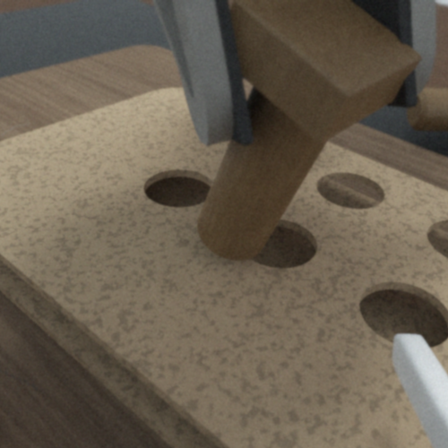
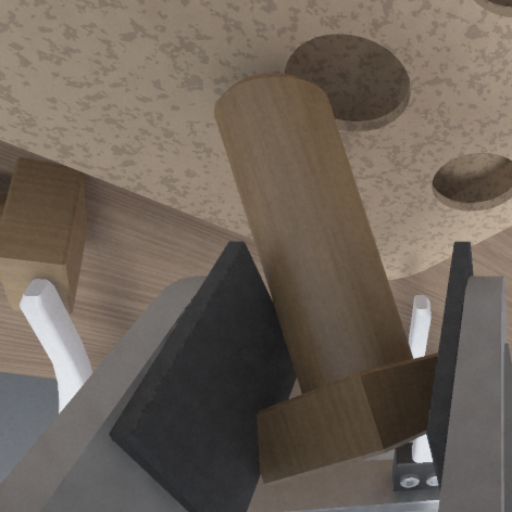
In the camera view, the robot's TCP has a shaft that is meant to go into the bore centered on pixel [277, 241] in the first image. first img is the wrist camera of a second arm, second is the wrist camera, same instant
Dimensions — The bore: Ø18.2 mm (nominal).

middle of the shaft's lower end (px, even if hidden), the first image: (229, 235)
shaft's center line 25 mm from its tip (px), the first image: (268, 157)
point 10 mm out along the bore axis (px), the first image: (282, 205)
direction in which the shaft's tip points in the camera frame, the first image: [-0.32, 0.59, 0.74]
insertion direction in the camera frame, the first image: [-0.07, 0.80, 0.59]
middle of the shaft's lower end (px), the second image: (270, 98)
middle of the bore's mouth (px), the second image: (350, 87)
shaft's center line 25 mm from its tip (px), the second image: (322, 259)
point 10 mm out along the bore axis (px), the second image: (352, 138)
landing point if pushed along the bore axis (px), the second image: (270, 87)
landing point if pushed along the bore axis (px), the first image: (228, 243)

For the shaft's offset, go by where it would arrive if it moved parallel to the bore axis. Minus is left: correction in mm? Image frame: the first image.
11.0 mm

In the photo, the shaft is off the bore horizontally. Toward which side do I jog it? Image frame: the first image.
The right side

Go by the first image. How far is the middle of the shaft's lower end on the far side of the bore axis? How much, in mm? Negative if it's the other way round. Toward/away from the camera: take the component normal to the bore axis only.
-2.3

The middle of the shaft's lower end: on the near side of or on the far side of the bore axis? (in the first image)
near side

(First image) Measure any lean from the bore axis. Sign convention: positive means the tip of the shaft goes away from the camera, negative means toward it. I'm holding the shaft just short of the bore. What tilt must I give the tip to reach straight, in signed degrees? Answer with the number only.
-14

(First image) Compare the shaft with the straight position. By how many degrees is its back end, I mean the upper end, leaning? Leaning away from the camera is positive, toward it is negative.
-14°

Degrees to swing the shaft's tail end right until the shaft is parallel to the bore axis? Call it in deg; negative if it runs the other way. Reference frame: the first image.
-16

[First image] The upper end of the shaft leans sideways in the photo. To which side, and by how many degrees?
Right, 16°

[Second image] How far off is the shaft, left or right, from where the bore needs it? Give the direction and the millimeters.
11.0 mm left

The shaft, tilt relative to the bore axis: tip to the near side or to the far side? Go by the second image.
near side

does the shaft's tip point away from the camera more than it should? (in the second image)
no
